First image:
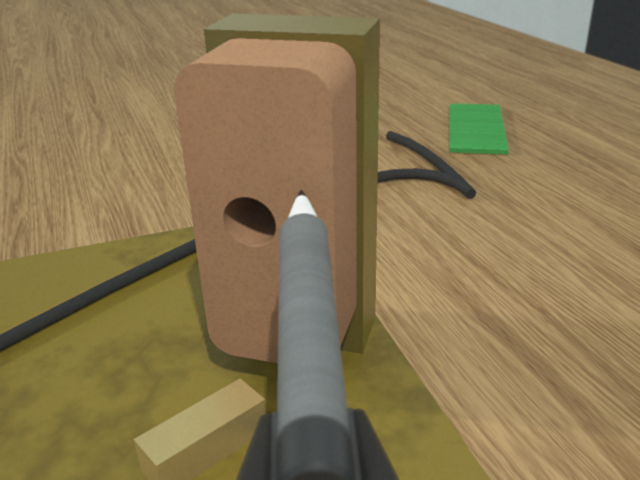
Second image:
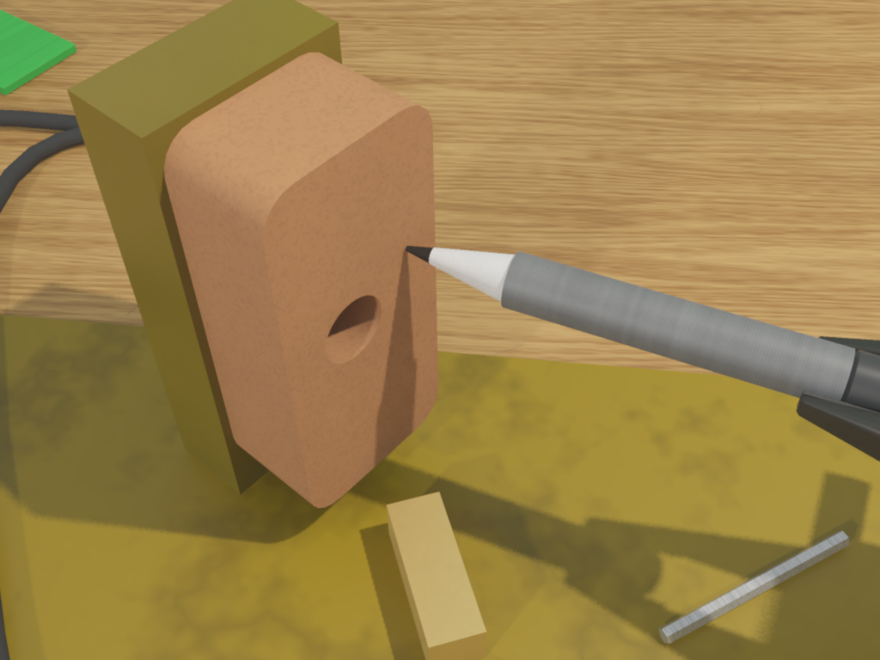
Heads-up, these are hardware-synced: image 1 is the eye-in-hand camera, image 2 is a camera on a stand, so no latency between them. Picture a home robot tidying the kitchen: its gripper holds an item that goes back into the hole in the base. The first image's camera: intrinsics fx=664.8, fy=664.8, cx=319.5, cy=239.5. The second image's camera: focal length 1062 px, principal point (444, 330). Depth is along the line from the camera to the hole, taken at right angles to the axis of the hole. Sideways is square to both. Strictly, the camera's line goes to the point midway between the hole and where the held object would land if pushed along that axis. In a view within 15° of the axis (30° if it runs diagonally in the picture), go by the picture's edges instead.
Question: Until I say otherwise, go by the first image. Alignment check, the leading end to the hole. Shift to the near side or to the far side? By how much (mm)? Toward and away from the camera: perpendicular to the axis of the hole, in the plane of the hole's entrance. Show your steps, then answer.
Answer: The first image: leading end at (301, 191), hole at (249, 222)
The second image: leading end at (406, 248), hole at (354, 329)
Let g be the gap along the axis, d the offset away from the first image's camera, and s the offset to the right in the first image
s ≈ 7.6 mm
In the first image it looks -17.4 mm out along the axis: 0.59 g + 0.81 d - 0.02 s = -17.4
In the second image it looks -0.7 mm out along the axis: 0.86 g + 0.21 d + 0.46 s = -0.7
Solving: g = 0.4 mm, d = -21.6 mm
Answer: 21.6 mm to the far side

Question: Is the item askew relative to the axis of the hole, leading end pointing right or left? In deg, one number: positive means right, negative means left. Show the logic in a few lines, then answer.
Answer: Leading end at (301, 191)
50 mm back along its center line: (305, 282)
If it were straight, that would be at (241, 277)
The difference has a component of 53.7 px right
At about 4.01 px/mm, that's 53.7 / 4.01 = 13.4 mm
Its rear end leans asin(13.4 / 50) = 16° that way, so its leading end points left
Answer: -16
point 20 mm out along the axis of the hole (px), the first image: (225, 252)
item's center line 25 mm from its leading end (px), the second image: (506, 277)
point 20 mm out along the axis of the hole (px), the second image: (416, 372)
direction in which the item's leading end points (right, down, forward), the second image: [-0.92, -0.29, 0.25]
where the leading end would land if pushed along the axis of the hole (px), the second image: (405, 247)
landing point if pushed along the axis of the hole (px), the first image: (301, 191)

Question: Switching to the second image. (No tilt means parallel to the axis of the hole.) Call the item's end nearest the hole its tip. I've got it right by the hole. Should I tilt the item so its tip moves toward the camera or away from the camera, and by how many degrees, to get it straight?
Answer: Tip away from the camera, 11°
